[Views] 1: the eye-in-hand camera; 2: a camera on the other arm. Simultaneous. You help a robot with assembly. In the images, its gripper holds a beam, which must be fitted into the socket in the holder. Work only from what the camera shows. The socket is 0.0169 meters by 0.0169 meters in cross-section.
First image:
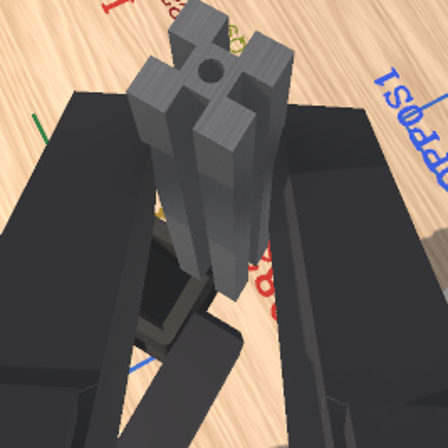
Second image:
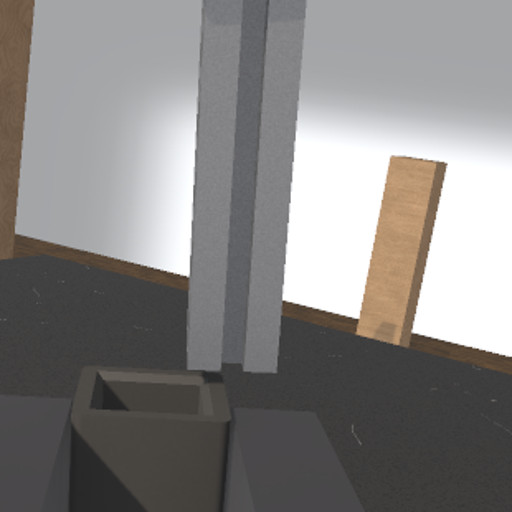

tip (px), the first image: (224, 257)
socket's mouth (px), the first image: (151, 273)
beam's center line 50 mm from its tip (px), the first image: (220, 205)
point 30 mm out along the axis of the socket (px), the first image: (144, 244)
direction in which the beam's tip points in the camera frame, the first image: [0.00, 0.40, 0.92]
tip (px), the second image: (229, 356)
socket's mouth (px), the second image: (152, 391)
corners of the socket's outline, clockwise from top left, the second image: (104, 373), (200, 378), (205, 412), (97, 406)
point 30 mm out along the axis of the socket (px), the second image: (162, 210)
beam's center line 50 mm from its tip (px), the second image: (248, 60)
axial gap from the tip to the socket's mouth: 3.4 mm
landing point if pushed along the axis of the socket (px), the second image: (227, 374)
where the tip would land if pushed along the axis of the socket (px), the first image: (224, 260)
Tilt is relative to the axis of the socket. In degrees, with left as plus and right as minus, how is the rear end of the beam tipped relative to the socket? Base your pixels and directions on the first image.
+2°
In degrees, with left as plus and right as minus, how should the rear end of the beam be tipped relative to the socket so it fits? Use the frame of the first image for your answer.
-2°
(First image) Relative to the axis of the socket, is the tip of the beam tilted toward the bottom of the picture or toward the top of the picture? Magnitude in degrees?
up, 1°
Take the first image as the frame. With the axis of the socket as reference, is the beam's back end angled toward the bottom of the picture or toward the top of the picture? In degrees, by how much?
down, 1°
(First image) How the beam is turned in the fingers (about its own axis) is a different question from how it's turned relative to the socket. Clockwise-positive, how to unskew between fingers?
-28°
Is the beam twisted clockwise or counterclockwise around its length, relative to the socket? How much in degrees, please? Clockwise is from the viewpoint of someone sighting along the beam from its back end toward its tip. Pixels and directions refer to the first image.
clockwise, 1°
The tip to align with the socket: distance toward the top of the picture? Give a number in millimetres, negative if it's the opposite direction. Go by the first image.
-3.2
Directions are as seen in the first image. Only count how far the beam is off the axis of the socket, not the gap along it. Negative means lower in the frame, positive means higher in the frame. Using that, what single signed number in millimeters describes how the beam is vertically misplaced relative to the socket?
+3.2 mm
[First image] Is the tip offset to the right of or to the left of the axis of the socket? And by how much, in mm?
right, 17.3 mm
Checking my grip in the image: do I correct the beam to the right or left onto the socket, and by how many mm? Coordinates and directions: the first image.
Left, 17.3 mm
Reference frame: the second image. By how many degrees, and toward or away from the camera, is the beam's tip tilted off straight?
2 degrees, away from the camera.
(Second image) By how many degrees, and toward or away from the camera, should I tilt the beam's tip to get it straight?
2 degrees, toward the camera.
